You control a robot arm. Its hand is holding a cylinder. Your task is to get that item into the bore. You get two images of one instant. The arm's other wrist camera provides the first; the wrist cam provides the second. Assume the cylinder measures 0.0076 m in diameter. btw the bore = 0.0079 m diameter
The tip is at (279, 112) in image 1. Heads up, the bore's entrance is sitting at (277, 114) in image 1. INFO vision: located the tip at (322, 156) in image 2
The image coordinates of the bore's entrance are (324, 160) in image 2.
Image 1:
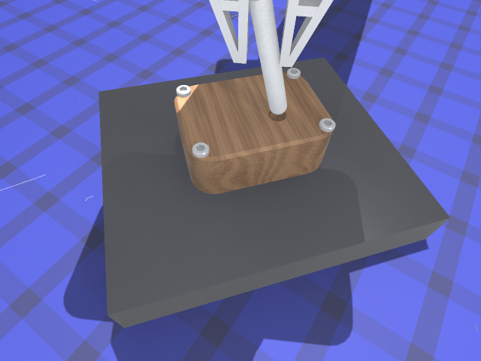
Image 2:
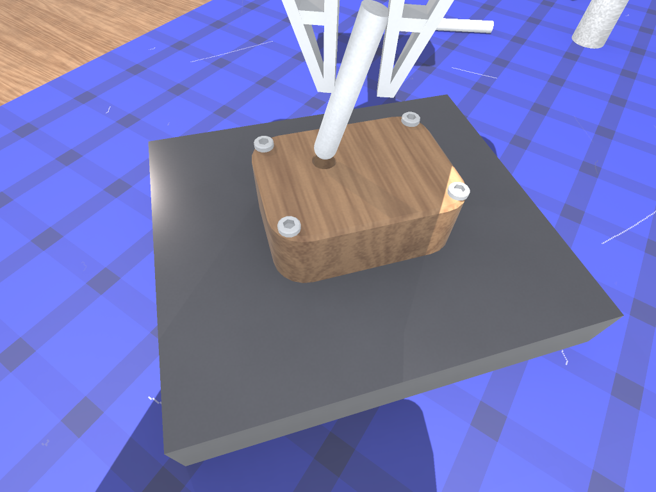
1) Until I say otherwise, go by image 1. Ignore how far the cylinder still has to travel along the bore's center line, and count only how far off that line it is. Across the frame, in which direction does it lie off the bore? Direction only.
right
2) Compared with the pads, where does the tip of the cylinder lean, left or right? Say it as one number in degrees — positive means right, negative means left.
14.6
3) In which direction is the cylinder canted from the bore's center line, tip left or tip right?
Right
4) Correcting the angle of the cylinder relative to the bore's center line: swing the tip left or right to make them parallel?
Left
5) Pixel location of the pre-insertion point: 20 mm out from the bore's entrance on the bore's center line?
(283, 75)
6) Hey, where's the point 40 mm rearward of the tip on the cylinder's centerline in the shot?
(263, 21)
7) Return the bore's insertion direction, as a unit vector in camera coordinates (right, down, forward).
[-0.03, 0.59, 0.81]
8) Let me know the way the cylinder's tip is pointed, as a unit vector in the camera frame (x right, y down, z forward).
[0.23, 0.59, 0.78]
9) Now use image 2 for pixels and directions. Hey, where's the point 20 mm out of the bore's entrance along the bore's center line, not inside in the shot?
(325, 109)
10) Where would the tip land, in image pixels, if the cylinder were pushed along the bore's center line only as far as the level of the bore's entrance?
(322, 159)
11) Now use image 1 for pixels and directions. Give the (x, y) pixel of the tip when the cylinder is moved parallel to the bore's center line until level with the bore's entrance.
(278, 115)
